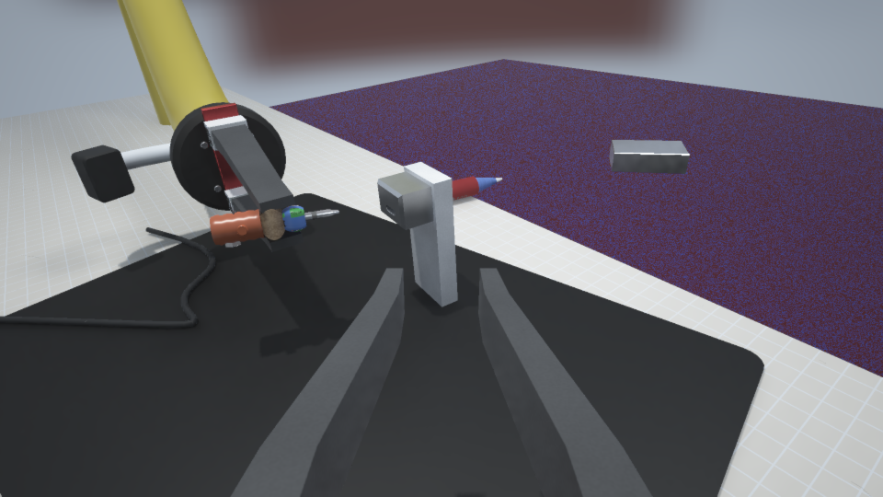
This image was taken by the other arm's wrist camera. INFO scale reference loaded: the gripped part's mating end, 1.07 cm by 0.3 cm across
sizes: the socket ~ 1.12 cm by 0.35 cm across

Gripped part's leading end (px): [338, 211]
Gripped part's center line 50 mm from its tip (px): [248, 225]
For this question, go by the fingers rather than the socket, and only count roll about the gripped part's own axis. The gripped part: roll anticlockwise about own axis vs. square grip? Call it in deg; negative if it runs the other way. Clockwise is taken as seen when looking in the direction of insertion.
14
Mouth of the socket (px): [390, 210]
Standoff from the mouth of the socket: 30.3 mm
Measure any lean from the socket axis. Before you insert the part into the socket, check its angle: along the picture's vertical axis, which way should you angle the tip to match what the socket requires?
Up
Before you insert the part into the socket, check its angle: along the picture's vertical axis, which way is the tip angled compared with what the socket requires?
Down
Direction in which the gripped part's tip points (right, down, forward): [0.95, -0.18, 0.27]
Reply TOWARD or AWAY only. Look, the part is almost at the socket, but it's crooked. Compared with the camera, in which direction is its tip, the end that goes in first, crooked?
TOWARD
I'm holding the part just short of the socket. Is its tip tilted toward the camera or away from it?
Toward the camera.
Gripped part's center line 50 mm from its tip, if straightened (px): [251, 236]
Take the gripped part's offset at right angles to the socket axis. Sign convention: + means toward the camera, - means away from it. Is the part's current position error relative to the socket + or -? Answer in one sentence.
The error is -.
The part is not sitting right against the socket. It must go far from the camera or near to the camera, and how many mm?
Near to the camera, by 3.2 mm.
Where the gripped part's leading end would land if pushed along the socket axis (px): [384, 198]
